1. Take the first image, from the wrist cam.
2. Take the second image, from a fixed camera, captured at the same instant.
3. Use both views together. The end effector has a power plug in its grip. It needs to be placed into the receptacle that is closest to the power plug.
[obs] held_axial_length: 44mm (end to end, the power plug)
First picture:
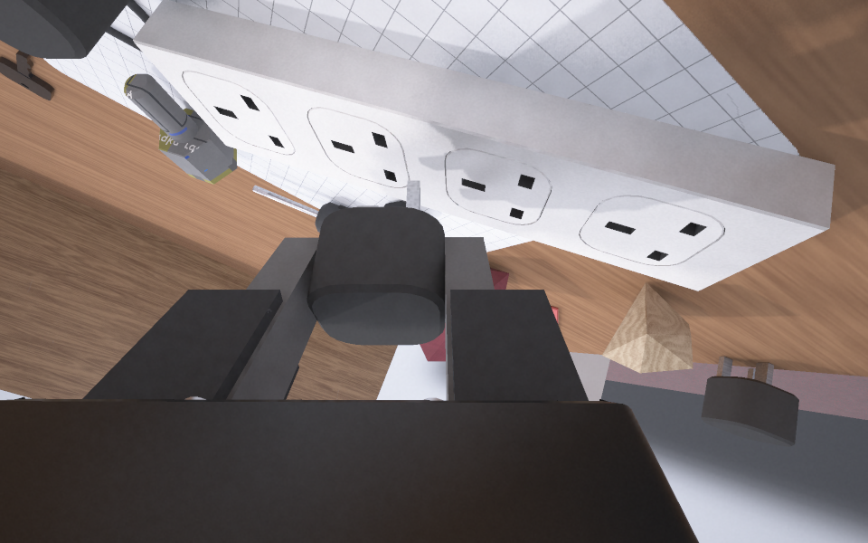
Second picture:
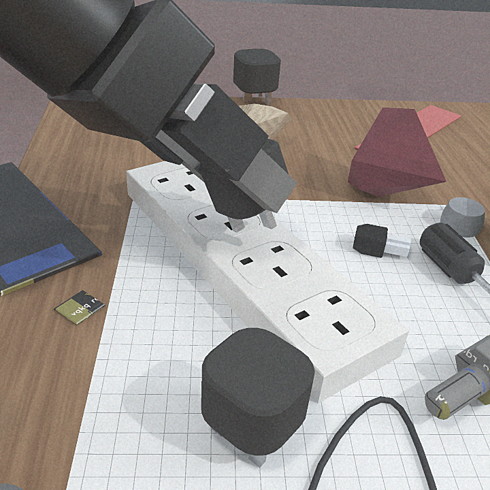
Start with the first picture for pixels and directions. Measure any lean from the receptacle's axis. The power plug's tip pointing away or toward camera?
away

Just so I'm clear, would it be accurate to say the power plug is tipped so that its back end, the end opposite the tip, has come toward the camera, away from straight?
Yes

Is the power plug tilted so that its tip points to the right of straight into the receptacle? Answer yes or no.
no

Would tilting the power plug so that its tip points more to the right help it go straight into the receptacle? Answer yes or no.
yes
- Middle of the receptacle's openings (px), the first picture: (361, 152)
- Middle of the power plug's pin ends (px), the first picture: (389, 208)
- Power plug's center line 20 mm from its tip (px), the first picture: (385, 254)
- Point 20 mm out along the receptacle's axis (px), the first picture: (338, 198)
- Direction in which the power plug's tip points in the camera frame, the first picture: [0.01, -0.85, 0.52]
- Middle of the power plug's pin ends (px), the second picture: (263, 223)
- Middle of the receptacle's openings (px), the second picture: (272, 264)
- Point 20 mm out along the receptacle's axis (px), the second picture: (275, 235)
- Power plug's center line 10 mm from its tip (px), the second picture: (257, 208)
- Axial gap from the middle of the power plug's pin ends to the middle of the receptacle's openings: 15.9 mm
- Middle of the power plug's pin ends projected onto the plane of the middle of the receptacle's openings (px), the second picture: (261, 246)
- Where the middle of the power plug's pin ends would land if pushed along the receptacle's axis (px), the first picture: (405, 171)

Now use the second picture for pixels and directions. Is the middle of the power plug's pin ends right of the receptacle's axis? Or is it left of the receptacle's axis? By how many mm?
7.4 mm left

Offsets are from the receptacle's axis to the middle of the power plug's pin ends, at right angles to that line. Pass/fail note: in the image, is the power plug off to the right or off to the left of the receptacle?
Off to the left

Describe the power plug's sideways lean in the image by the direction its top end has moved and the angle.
Left, 23.3°

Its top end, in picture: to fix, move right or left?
right
